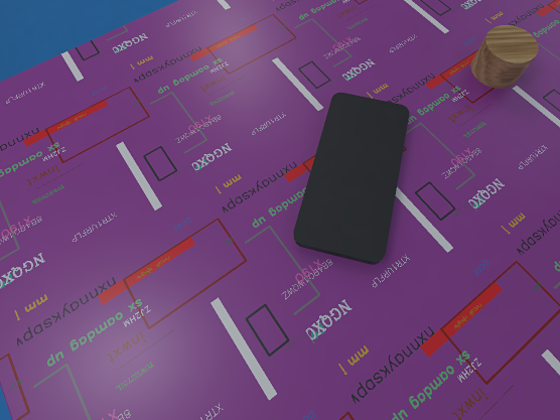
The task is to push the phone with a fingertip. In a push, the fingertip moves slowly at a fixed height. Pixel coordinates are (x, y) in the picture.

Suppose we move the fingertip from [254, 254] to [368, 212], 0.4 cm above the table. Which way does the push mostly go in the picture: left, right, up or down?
right

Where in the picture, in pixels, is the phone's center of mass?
[355, 170]

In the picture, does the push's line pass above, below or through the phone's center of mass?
Below it

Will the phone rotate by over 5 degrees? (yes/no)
yes
